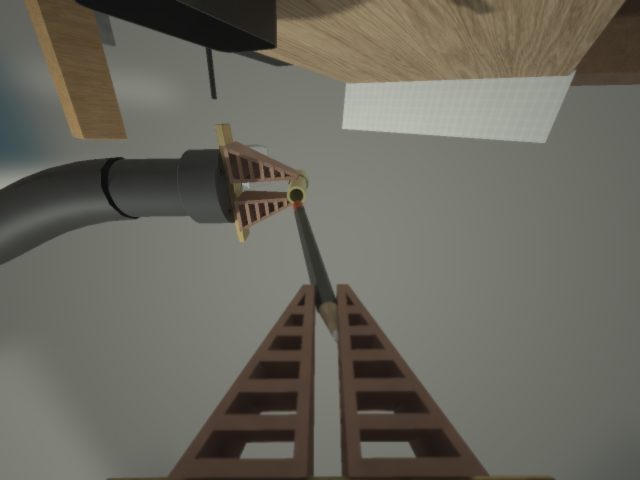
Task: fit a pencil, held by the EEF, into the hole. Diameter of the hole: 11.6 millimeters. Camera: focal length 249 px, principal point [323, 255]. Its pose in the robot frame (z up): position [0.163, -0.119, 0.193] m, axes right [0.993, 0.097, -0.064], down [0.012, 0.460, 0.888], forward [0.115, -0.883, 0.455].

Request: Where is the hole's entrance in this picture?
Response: [296, 195]
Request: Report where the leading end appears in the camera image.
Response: [297, 205]
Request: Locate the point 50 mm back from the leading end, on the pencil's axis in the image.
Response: [305, 231]
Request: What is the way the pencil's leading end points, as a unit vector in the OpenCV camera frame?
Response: [-0.18, -0.49, 0.85]
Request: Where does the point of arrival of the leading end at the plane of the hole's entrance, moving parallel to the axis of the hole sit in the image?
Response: [298, 200]
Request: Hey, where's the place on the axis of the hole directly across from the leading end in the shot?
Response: [295, 200]
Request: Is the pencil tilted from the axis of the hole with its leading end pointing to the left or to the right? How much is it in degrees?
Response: Left, 8°
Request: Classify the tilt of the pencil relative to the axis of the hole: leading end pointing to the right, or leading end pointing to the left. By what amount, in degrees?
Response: Left, 8°
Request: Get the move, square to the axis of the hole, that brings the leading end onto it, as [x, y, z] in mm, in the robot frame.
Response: [-1.7, 0.2, -4.4]
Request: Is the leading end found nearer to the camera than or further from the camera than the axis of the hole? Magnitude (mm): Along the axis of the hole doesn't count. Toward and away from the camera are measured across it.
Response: Further, 4 mm
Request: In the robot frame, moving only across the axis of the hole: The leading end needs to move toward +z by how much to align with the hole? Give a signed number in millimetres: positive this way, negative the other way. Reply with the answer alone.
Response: -4
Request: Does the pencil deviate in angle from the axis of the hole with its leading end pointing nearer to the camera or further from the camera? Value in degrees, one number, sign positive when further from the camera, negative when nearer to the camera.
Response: 2
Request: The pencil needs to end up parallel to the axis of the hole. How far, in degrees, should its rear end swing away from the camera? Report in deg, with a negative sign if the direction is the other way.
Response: 2
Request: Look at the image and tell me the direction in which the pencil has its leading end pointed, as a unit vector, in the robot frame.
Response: [-0.09, -1.00, -0.03]
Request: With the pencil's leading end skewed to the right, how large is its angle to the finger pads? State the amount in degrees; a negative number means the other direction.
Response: -10
